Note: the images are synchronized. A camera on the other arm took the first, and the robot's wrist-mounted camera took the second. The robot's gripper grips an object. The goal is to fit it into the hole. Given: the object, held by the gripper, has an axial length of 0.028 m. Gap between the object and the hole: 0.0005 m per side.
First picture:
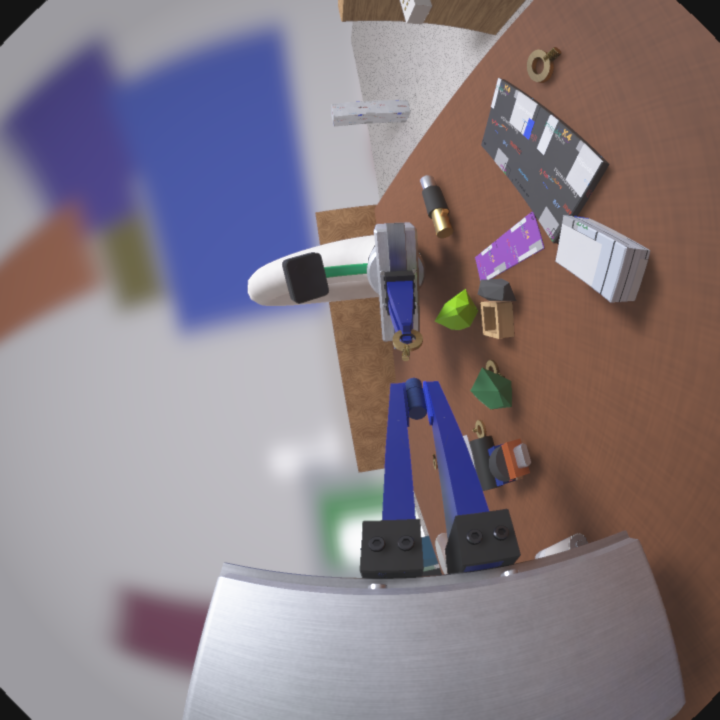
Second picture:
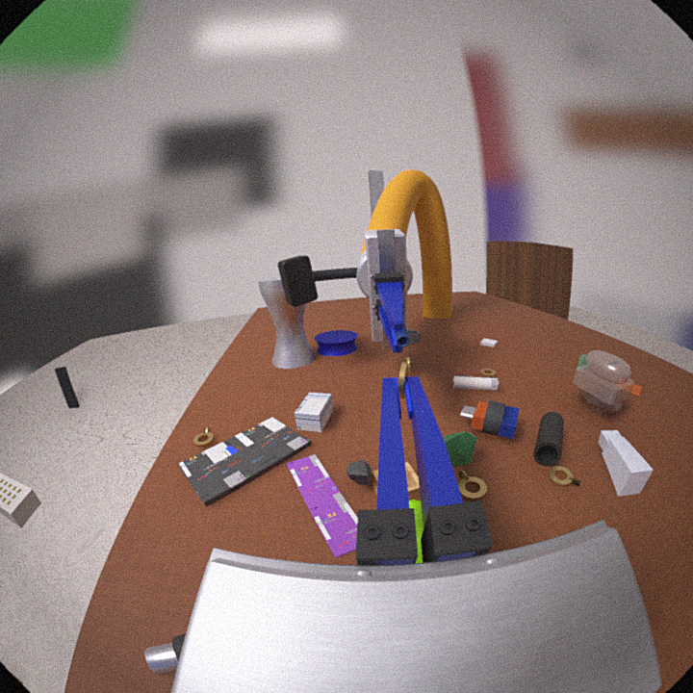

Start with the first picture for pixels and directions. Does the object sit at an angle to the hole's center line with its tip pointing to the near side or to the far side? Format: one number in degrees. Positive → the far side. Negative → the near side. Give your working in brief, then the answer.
Tip at (405, 358)
20 mm back along its center line: (407, 337)
If it were straight, that would be at (403, 343)
The difference has a component of 5.8 px to the near side
At about 1.31 px/mm, that's 5.8 / 1.31 = 4.4 mm
Its tail end leans asin(4.4 / 20) = 13° that way, so its tip points to the far side
Answer: 13

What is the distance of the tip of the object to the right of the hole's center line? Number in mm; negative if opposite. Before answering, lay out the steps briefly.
Tip at (405, 358), hole at (413, 384)
Gap along the axis ≈ 27.8 mm
Pushed straight in, it lands at (409, 384)
Its miss has a component of 4.0 px left
Scale that way ≈ 1.82 px/mm
Offset = 4.0 / 1.82 = 2.2 mm
Answer: -2.2

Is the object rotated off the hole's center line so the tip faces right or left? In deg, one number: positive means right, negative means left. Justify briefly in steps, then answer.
Tip at (405, 358)
20 mm back along its center line: (407, 337)
If it were straight, that would be at (403, 343)
The difference has a component of 5.5 px right
At about 1.47 px/mm, that's 5.5 / 1.47 = 3.7 mm
Its tail end leans asin(3.7 / 20) = 11° that way, so its tip points left
Answer: -11

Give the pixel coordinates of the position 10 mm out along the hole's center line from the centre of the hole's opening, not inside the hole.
(411, 374)

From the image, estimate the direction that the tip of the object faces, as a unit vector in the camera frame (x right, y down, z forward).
[-0.18, 0.73, -0.66]

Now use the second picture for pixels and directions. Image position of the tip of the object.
(407, 360)

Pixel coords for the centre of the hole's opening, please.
(403, 341)

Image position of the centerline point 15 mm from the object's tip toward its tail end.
(404, 377)

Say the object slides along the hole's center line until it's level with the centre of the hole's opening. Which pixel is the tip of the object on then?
(403, 338)
